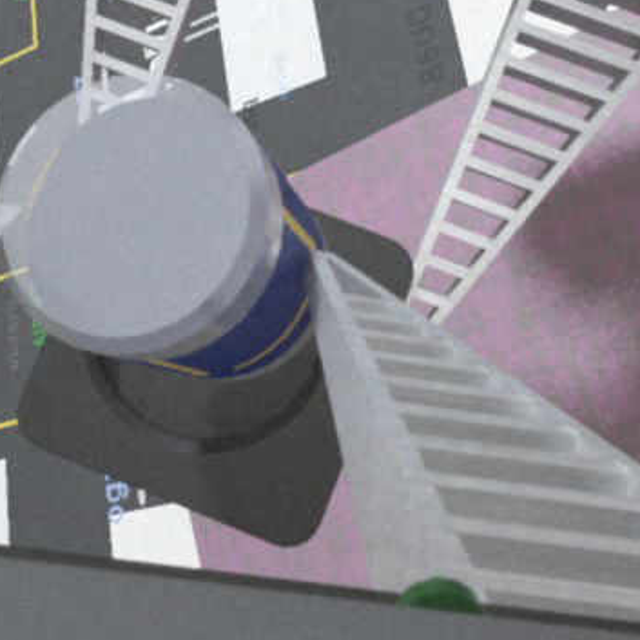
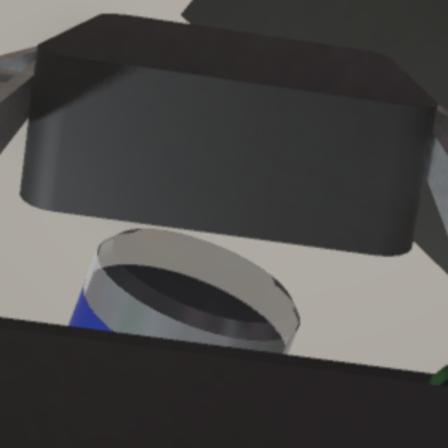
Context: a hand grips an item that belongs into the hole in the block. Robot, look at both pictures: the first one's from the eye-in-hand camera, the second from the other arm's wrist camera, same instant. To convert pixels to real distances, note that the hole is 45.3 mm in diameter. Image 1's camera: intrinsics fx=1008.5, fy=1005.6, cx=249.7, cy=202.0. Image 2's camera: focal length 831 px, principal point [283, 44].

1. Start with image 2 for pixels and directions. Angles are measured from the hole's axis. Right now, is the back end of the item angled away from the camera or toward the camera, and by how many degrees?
Toward the camera, 3.0 degrees
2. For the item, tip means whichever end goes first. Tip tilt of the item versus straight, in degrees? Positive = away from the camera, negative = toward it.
+3.0°
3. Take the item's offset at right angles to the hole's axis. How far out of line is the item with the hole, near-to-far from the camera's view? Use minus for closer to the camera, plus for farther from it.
-10.6 mm
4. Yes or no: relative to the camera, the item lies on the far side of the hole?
No
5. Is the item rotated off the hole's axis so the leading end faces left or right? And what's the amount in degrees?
right, 12.6°
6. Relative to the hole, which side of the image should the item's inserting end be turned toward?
Left
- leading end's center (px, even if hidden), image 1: [229, 276]
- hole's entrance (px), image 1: [205, 325]
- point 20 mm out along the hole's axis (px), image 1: [195, 327]
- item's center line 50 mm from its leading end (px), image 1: [139, 217]
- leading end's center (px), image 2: [204, 272]
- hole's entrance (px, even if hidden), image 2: [209, 176]
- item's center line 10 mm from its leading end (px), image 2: [184, 323]
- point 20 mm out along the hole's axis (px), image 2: [194, 278]
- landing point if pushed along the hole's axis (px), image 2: [215, 195]
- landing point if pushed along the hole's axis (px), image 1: [234, 279]
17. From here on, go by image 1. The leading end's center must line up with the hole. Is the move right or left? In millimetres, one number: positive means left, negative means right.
+5.6
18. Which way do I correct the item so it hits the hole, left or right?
left
